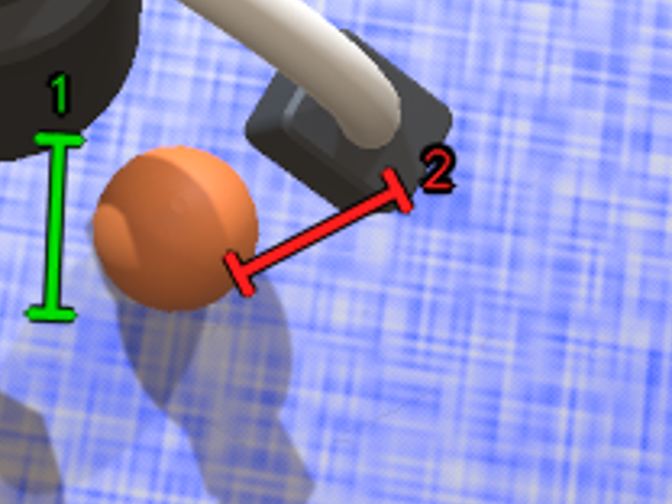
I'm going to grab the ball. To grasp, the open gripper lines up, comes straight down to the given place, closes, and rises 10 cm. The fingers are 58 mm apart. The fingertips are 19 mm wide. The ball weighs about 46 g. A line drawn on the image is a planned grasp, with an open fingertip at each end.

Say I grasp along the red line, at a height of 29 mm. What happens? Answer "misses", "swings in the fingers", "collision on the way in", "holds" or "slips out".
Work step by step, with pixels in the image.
Open fingertips: (239, 274) and (397, 190)
Way in: a finger hits the ball at (205, 243).
Answer: collision on the way in
